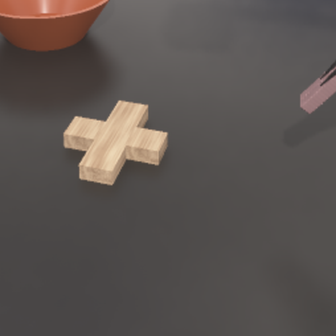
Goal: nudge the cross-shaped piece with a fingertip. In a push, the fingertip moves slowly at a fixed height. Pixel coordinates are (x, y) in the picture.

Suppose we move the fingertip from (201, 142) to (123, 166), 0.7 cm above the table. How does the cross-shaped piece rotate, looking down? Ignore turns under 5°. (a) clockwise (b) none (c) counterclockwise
a
